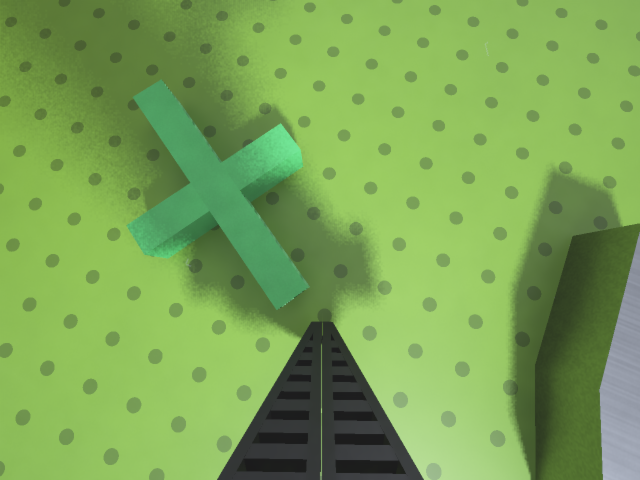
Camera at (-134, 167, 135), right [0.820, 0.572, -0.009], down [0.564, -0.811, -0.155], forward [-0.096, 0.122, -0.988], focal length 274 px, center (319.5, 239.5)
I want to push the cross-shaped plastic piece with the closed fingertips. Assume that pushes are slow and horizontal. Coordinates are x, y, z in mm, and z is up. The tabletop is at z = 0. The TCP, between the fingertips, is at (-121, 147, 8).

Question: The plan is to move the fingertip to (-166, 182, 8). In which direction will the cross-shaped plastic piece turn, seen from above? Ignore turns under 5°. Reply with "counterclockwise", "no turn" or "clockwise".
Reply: counterclockwise

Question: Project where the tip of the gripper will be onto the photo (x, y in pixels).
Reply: (286, 219)

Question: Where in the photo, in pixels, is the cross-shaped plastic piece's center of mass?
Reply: (222, 193)
